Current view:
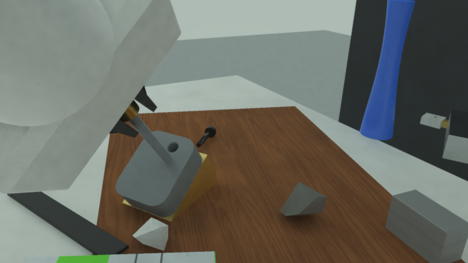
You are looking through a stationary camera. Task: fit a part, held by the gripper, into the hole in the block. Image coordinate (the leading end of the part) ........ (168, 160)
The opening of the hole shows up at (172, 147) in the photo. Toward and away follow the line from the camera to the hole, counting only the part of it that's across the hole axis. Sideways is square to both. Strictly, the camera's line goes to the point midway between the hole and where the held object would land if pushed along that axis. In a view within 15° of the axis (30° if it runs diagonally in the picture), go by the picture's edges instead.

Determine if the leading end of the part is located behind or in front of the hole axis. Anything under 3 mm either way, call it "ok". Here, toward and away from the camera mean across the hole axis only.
In front
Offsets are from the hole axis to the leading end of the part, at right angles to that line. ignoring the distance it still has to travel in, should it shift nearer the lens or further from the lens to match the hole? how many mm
further from the lens, 9.7 mm
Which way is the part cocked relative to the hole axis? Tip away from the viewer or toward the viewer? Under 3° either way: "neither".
Toward
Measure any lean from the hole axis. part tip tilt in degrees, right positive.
2
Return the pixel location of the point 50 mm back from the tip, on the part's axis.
(133, 118)
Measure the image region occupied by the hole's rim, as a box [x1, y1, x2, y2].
[167, 142, 177, 151]
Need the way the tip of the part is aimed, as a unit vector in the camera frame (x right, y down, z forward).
[0.32, 0.59, 0.74]
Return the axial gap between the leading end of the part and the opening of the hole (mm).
2.1 mm
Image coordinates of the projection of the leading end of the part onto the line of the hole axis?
(171, 145)
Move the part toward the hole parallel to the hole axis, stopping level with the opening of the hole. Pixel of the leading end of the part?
(169, 161)
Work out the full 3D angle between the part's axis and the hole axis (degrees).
5°
